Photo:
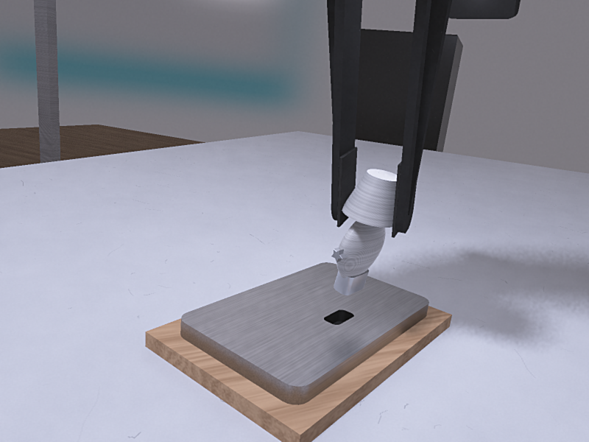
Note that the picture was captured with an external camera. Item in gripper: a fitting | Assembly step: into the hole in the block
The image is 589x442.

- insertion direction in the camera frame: [-0.11, 0.96, 0.27]
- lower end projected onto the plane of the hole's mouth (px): (343, 318)
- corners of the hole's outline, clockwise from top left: (321, 318), (341, 308), (356, 315), (336, 326)
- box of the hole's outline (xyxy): [321, 308, 356, 326]
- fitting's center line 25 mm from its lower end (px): (363, 240)
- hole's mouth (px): (339, 317)
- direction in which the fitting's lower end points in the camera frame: [-0.23, 0.90, 0.37]
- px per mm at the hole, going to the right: 2.1
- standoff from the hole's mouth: 16.1 mm
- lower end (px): (348, 287)
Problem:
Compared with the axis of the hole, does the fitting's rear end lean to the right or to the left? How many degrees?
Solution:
right, 8 deg
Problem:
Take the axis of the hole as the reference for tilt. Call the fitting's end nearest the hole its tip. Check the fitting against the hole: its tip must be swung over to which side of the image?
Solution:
Right
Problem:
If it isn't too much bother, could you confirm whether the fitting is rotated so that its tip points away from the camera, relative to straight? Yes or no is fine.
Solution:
Yes
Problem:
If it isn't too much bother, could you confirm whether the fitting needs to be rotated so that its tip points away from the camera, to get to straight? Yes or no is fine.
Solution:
No
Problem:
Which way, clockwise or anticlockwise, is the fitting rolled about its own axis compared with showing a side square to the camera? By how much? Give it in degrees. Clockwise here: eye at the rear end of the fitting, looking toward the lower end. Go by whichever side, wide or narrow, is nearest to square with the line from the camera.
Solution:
clockwise, 28 deg
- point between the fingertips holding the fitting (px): (371, 224)
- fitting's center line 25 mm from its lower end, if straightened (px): (356, 237)
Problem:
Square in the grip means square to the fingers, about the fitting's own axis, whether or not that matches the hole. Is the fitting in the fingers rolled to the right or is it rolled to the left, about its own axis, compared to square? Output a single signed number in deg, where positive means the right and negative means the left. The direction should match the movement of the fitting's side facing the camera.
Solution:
-16
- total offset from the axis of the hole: 2.6 mm
